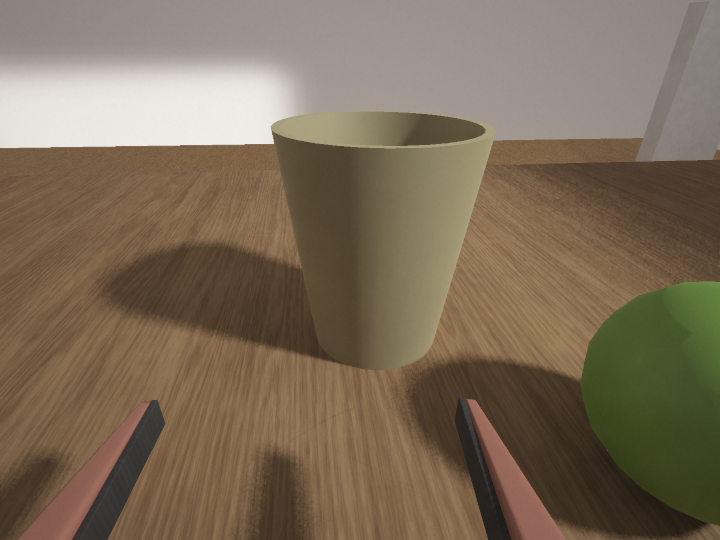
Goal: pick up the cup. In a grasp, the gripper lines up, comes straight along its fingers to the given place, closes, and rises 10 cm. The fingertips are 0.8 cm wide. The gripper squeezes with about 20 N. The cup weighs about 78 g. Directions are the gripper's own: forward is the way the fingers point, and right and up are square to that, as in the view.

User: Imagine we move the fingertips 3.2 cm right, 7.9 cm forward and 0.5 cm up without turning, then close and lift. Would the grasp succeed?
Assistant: No

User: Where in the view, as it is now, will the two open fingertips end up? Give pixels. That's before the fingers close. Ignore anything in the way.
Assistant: (317, 250) and (490, 250)
